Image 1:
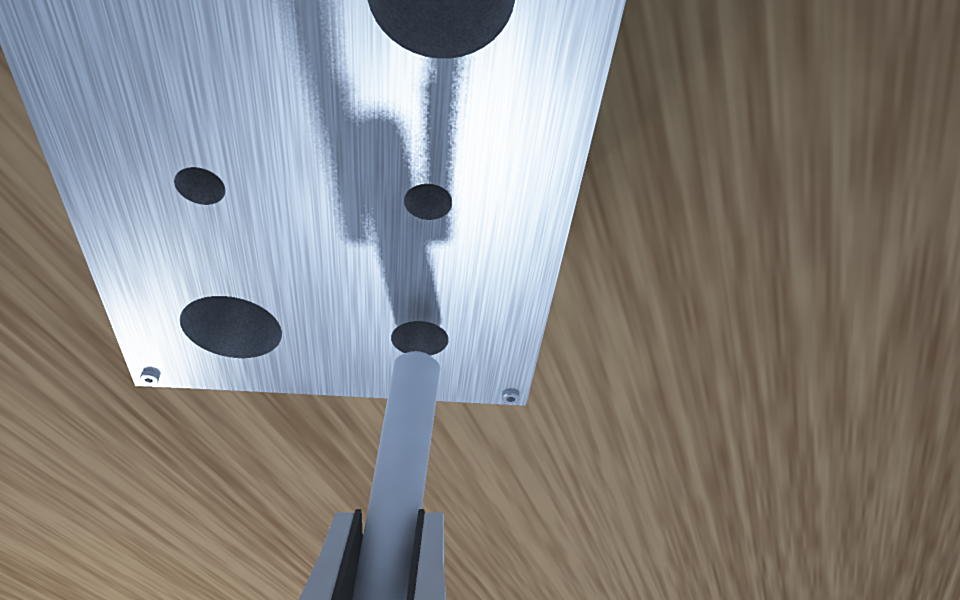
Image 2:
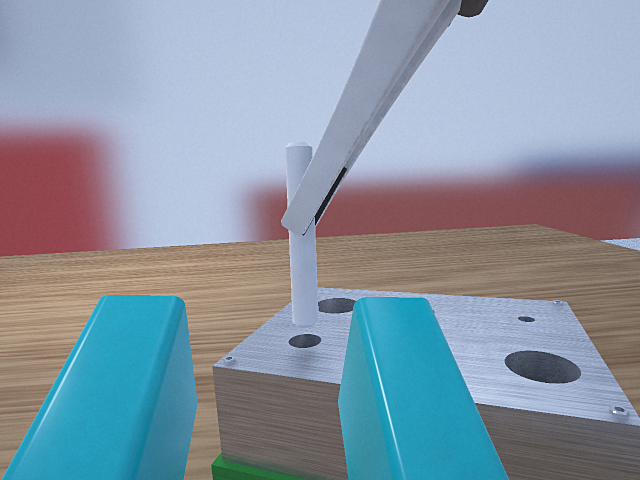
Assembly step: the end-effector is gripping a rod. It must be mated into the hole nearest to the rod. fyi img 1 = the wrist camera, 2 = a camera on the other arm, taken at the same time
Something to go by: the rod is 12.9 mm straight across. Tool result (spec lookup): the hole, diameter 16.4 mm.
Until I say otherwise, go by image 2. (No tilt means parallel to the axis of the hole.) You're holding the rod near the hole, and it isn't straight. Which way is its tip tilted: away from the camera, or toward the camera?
toward

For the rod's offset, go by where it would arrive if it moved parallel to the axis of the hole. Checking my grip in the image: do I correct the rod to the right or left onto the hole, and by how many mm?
Left, 1 mm

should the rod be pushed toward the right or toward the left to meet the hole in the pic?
toward the left

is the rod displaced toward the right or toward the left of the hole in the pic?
toward the right
